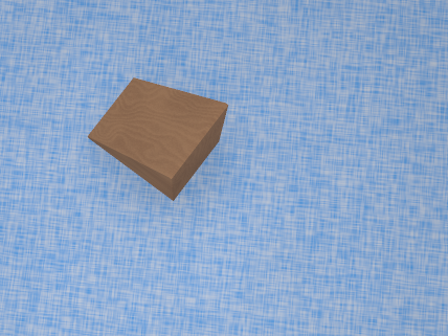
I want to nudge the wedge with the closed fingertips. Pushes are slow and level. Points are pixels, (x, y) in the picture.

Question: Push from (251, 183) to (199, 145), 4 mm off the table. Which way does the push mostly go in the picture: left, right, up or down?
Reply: left

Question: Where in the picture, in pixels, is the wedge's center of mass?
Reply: (164, 138)

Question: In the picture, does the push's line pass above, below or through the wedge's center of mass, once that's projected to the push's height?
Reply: Above it

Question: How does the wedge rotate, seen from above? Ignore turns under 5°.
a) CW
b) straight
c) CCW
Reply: c
